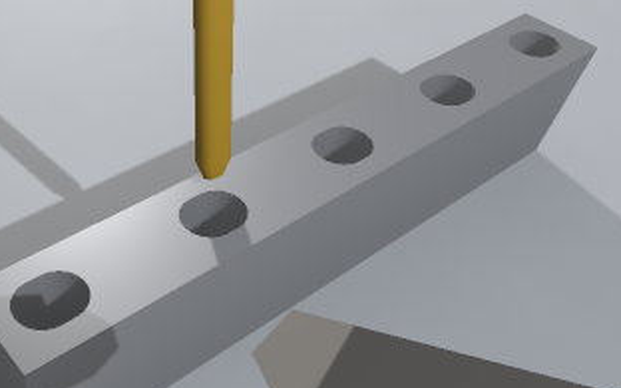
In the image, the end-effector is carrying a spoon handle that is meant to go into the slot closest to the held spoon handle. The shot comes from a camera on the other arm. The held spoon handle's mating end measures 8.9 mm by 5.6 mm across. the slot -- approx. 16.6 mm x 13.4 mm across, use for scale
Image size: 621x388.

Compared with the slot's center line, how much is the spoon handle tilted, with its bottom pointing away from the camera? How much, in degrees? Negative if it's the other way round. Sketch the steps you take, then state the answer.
If it were straight, the spoon handle would be seen about 49° from end-on
It's seen about 61° from end-on
Its top leans 61 - 49 = 12° away from the camera, so its bottom points towards the camera
=> -12
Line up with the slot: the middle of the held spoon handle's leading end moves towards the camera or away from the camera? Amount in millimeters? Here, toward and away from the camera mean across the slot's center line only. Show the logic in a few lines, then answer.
Bottom at (213, 174), slot at (213, 213)
Gap along the axis ≈ 2.6 mm
Pushed straight in, it lands at (211, 183)
Its miss has a component of 29.6 px away from the camera
Scale that way ≈ 2.92 px/mm
Offset = 29.6 / 2.92 = 10.1 mm
=> 10.1 mm towards
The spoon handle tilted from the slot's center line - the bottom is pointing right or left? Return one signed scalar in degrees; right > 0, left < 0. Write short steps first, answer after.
Bottom at (213, 174)
30 mm back along its center line: (213, 47)
If it were straight, that would be at (230, 61)
The difference has a component of 19.4 px left
At about 4.91 px/mm, that's 19.4 / 4.91 = 4.0 mm
Its top leans asin(4.0 / 30) = 8° that way, so its bottom points right
=> 8
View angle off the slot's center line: 46°
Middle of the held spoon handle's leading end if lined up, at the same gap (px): (214, 205)
